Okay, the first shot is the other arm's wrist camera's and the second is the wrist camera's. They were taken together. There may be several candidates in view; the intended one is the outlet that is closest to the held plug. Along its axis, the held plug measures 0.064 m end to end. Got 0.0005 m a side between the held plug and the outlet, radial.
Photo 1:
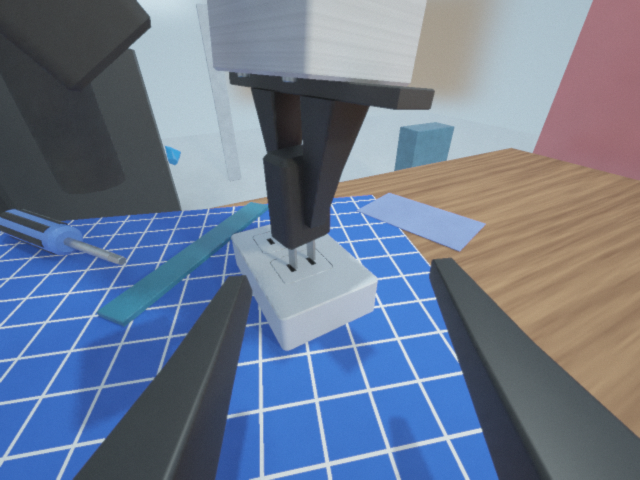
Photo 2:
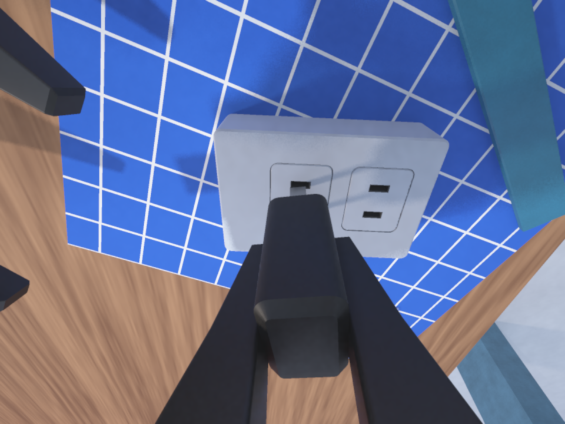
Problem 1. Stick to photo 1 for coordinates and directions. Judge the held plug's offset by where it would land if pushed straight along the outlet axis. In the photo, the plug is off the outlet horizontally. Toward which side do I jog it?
The left side
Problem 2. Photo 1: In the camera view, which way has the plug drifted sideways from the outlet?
To the right
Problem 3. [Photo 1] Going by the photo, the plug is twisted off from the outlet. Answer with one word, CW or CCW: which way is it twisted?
CCW
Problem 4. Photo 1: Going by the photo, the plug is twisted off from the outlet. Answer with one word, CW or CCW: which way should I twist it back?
CW
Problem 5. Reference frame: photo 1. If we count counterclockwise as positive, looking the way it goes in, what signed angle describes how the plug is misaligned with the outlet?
9°
